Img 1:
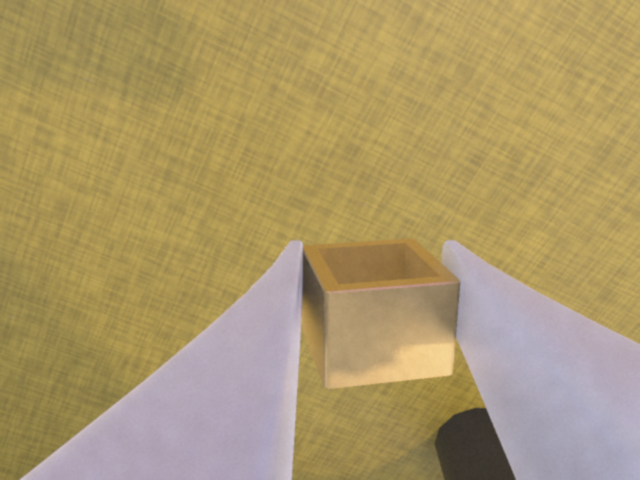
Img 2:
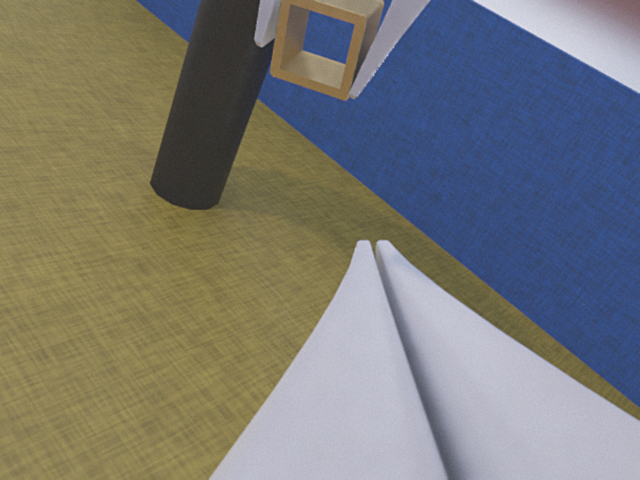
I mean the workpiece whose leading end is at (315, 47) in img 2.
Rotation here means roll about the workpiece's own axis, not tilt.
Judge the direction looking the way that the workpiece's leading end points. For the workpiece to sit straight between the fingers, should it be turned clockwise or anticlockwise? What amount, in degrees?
11.4 deg anticlockwise

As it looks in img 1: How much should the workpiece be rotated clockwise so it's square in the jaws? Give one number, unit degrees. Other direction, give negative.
11.4

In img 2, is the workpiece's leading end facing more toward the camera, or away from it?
toward
